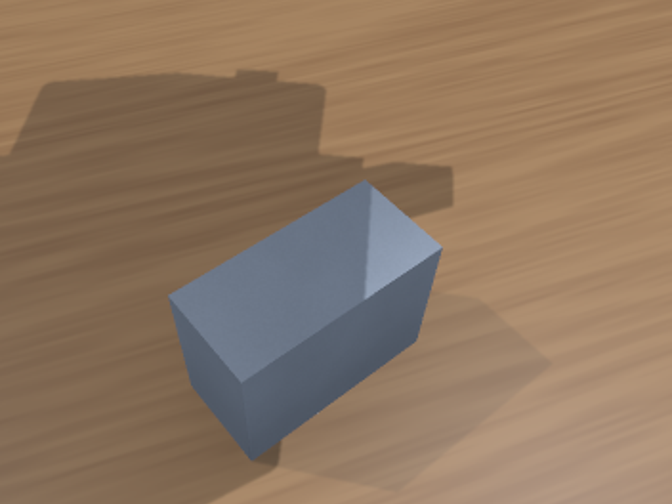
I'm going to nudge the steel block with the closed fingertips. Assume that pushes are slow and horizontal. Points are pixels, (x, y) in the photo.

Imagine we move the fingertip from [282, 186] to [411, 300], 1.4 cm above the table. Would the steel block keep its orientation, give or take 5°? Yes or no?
No
